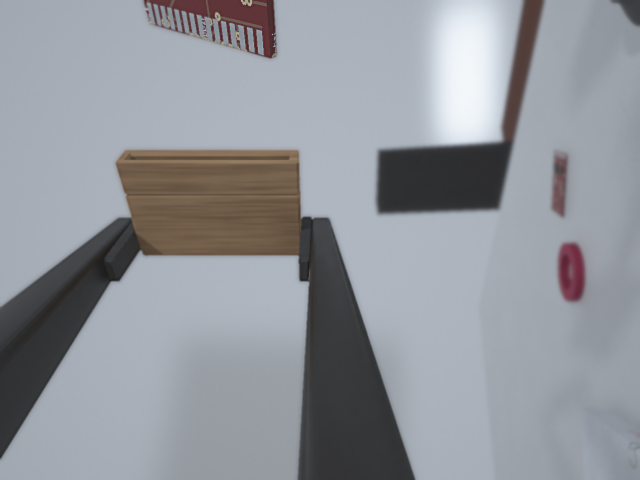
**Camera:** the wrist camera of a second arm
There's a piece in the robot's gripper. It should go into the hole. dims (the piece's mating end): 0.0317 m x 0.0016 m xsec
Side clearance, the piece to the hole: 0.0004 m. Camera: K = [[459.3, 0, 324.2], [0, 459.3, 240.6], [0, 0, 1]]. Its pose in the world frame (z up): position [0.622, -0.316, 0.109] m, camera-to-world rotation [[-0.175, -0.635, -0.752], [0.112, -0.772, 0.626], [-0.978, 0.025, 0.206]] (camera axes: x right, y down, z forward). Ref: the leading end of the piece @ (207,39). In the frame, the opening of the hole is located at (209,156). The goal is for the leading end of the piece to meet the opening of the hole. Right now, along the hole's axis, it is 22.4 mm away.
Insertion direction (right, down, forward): [0.00, 0.80, 0.60]
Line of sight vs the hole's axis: 64.7 degrees
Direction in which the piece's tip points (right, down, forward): [0.00, 0.77, 0.64]
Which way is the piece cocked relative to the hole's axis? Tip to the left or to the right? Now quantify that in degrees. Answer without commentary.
0.7 degrees right
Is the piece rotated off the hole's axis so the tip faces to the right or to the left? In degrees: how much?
0.7 degrees right
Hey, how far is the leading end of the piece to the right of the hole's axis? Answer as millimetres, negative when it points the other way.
+3
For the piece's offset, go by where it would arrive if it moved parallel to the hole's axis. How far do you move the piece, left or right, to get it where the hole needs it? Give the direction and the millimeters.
3 mm left
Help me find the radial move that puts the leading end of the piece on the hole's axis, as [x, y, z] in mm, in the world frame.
[0.4, 0.2, 3.2]
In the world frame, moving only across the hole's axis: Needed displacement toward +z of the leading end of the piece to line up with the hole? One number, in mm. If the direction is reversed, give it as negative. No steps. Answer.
+3
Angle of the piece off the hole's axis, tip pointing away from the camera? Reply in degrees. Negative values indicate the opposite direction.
+2.9
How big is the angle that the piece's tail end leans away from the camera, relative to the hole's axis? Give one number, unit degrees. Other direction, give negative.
-2.9
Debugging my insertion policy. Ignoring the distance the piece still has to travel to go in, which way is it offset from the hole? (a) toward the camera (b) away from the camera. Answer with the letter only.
a
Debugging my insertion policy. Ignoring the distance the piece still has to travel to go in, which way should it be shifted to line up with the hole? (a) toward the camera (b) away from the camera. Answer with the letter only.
b
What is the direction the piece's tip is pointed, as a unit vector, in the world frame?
[-0.97, -0.20, 0.15]
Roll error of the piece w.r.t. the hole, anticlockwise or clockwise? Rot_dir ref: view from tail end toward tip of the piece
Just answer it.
Clockwise
